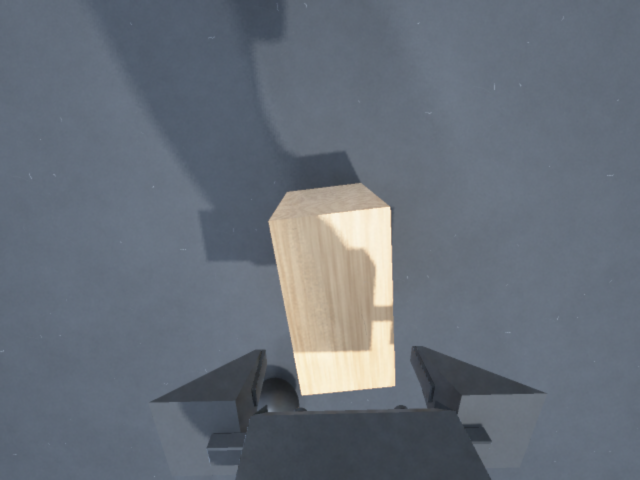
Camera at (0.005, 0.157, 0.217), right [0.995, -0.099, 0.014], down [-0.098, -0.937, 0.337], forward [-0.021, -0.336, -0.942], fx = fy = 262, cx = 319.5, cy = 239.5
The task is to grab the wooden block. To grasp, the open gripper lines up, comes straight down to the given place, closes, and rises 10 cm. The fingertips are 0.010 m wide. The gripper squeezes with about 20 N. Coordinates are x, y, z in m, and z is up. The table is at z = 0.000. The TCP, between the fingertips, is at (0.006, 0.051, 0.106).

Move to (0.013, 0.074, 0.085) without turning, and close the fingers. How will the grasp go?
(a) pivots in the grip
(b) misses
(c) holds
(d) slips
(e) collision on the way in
c
